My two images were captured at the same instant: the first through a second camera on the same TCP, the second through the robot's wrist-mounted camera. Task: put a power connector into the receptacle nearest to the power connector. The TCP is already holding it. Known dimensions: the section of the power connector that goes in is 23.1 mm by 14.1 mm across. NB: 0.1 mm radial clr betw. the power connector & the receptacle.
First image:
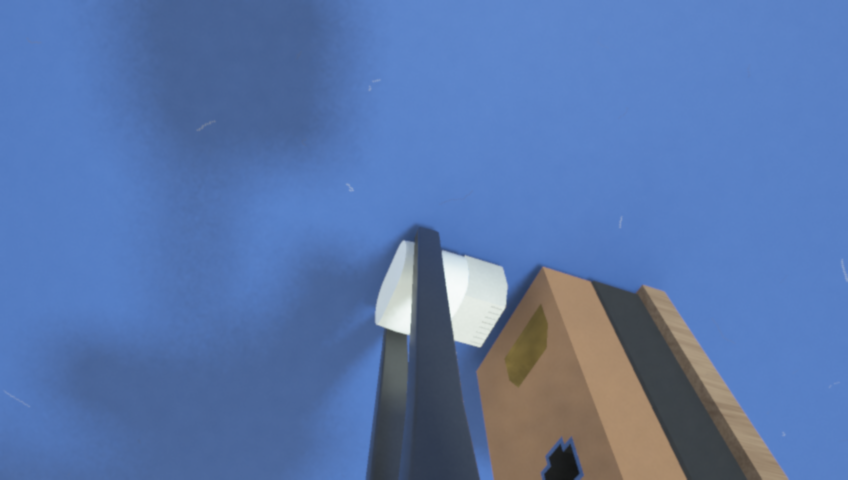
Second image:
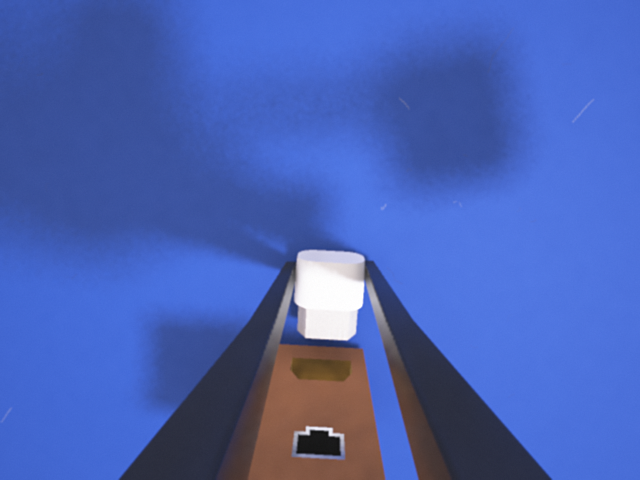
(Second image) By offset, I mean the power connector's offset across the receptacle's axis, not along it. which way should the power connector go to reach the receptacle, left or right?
left

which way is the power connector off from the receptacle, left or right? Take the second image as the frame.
right

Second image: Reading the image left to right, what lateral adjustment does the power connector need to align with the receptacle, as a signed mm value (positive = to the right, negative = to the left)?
-1.2 mm

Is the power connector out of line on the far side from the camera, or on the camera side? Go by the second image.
On the far side from the camera, 10.7 mm.

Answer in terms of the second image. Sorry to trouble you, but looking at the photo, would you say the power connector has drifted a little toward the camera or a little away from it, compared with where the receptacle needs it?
away

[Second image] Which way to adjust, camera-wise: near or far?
Near.
